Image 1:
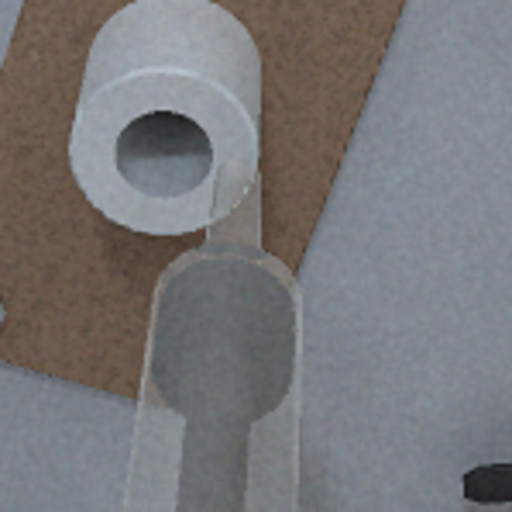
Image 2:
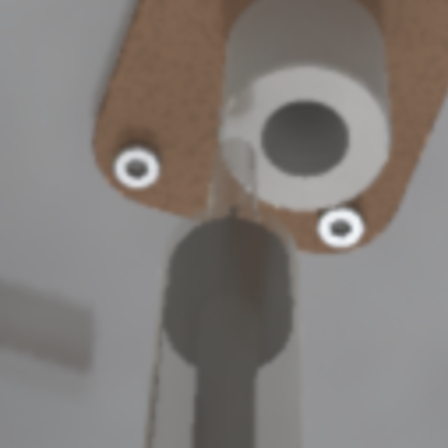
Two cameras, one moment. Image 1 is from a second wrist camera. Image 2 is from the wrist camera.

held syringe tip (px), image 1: (238, 176)
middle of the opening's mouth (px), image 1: (163, 154)
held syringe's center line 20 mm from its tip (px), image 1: (224, 339)
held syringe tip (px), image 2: (234, 156)
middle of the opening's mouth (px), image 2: (305, 139)
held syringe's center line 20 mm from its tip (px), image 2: (229, 293)
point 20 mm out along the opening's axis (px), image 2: (304, 284)
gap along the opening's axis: 3.0 mm
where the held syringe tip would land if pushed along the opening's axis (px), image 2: (236, 136)
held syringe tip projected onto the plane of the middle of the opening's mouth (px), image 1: (239, 157)
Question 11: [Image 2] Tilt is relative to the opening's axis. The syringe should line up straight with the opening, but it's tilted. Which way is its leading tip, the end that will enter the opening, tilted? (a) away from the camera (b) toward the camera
a
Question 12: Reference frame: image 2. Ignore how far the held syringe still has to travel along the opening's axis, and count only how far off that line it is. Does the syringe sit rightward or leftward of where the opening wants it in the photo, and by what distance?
Leftward, 6.5 mm
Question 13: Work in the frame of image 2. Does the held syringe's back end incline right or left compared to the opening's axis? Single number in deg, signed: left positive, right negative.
-1
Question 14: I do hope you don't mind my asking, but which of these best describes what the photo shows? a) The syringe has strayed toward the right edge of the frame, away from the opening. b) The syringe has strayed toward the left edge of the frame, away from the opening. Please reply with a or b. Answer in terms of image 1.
a
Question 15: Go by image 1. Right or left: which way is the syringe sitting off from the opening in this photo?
right
